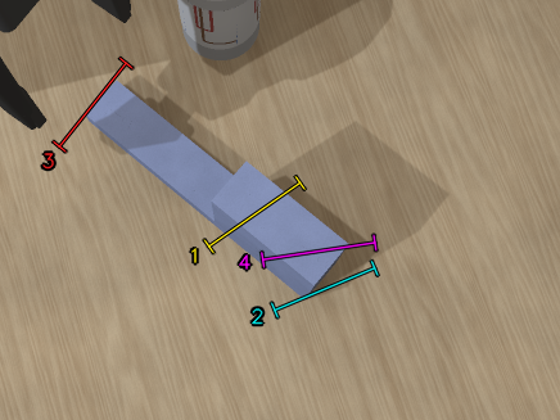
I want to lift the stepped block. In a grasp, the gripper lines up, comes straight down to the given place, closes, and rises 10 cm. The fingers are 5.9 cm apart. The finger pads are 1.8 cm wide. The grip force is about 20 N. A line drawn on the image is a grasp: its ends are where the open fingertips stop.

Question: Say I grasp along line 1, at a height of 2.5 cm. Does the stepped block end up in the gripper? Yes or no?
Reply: Yes
